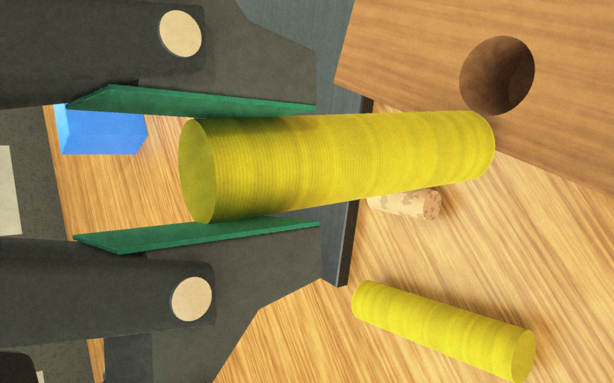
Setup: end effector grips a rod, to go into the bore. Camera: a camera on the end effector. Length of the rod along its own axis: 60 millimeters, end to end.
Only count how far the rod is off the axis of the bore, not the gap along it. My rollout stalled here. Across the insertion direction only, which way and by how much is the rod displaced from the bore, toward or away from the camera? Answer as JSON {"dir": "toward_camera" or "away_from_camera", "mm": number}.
{"dir": "away_from_camera", "mm": 3.2}
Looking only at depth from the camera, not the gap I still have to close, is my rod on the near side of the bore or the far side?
It's on the far side.
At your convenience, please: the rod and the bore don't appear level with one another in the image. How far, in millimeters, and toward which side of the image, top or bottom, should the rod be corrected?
Toward the top, 15.1 mm
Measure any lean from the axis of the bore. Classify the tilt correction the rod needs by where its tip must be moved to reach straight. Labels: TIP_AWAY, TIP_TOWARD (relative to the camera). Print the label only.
TIP_AWAY
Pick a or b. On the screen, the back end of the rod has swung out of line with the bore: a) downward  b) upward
a
